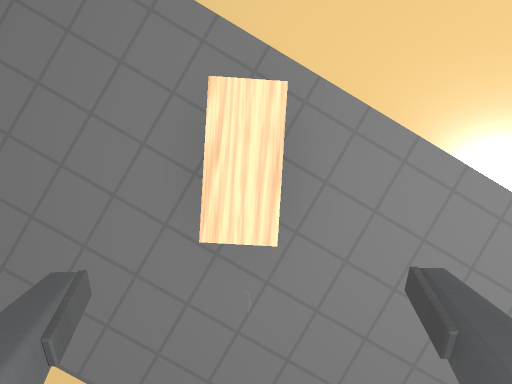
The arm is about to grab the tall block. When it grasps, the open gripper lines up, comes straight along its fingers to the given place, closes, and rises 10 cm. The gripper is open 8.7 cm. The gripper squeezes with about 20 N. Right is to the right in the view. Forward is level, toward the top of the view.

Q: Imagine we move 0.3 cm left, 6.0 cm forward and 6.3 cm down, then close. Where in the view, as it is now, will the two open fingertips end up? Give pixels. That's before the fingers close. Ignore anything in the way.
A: (135, 100) and (342, 100)

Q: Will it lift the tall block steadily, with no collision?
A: Yes

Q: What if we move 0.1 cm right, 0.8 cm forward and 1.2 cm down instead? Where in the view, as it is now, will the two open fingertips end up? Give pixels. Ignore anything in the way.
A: (108, 246) and (396, 243)

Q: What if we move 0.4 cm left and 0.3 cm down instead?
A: (79, 279) and (387, 275)
